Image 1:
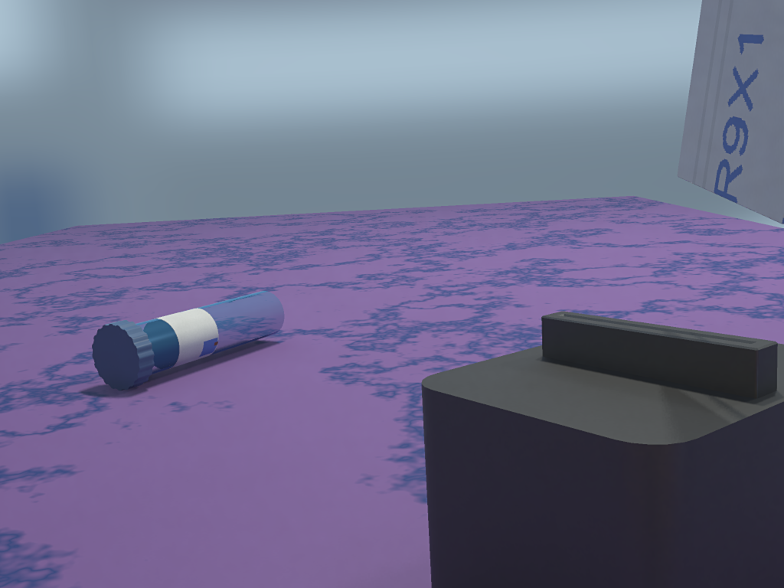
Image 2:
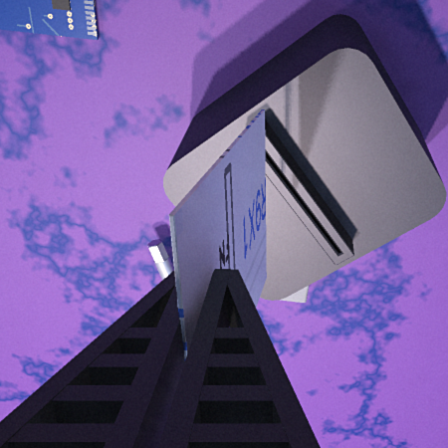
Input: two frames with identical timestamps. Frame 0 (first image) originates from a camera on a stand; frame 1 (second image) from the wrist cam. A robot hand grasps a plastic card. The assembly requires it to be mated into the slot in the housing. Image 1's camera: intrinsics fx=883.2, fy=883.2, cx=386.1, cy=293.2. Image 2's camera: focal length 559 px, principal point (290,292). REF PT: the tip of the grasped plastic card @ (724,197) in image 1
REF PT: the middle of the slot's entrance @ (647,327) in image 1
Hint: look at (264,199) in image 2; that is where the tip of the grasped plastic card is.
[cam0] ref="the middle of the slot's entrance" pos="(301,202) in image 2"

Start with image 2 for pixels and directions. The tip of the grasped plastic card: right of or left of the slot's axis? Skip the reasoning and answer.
Left

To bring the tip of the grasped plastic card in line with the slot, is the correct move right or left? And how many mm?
12.6 mm right

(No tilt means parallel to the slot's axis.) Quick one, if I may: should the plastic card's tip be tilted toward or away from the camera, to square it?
Toward

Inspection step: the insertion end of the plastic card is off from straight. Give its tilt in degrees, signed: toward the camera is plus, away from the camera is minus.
-7.6°

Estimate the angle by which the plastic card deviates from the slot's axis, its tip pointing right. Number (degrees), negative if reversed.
+5.8

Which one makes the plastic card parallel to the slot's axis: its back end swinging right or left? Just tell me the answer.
Right

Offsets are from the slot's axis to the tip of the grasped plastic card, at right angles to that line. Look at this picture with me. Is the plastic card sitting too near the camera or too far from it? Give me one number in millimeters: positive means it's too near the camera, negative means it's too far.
+16.7 mm

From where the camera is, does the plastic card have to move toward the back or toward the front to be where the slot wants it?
back

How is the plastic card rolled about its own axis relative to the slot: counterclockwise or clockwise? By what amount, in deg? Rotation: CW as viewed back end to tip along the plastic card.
34.9° clockwise
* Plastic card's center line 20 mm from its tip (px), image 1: (739,105)
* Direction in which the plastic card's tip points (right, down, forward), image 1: [-0.04, 0.95, 0.29]
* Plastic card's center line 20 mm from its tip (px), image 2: (252,223)
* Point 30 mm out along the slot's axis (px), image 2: (300,245)
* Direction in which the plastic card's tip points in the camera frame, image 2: [0.12, -0.47, 0.87]
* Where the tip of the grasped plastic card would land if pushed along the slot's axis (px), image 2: (270,157)
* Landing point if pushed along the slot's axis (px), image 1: (723,339)

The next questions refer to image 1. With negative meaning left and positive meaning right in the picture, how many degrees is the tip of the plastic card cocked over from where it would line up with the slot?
-7.8°

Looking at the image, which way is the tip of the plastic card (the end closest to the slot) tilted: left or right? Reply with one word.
left
